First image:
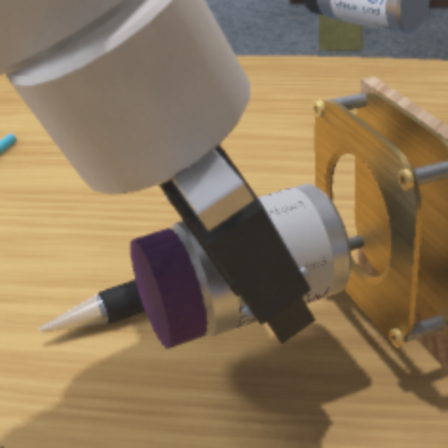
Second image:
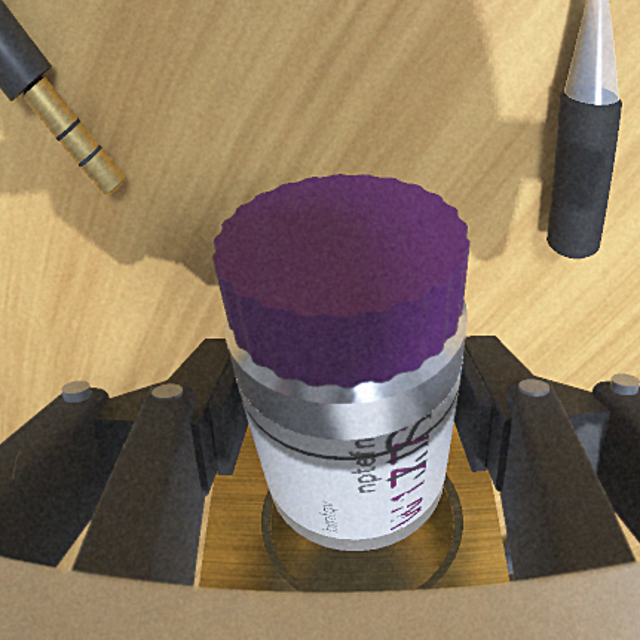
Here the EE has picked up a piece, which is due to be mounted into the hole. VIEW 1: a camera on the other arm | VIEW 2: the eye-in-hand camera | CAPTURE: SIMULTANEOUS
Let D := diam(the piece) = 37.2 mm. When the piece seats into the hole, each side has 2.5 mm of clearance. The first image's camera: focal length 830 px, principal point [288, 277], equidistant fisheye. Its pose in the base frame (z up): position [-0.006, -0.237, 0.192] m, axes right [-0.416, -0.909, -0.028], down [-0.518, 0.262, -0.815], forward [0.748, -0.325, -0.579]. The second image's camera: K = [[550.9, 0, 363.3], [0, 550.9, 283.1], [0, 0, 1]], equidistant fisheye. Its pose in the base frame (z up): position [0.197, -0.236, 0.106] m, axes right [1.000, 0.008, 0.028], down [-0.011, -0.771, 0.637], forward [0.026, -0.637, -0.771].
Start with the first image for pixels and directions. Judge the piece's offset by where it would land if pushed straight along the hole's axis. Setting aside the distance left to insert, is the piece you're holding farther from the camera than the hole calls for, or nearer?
Farther

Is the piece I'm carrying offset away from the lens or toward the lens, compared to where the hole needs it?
It's offset away from the lens.

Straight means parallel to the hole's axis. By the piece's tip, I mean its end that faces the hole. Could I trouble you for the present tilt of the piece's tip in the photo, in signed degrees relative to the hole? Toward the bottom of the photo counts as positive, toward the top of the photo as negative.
-2°

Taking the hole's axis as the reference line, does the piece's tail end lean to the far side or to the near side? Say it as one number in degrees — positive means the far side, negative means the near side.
-1

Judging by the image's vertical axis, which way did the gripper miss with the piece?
Down

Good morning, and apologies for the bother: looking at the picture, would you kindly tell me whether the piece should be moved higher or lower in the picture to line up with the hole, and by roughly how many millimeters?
Higher, by 3.7 mm
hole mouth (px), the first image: [356, 216]
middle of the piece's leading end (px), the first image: [326, 236]
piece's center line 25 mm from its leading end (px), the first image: [257, 259]
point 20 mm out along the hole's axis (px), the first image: [302, 231]
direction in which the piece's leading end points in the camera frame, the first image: [0.89, -0.30, 0.33]
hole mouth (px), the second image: [362, 516]
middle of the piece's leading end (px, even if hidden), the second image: [356, 477]
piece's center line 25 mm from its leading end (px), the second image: [351, 404]
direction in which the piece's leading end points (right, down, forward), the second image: [0.03, 0.79, 0.62]
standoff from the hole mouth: 11.7 mm
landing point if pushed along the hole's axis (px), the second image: [356, 502]
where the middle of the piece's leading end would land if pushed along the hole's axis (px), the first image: [358, 227]
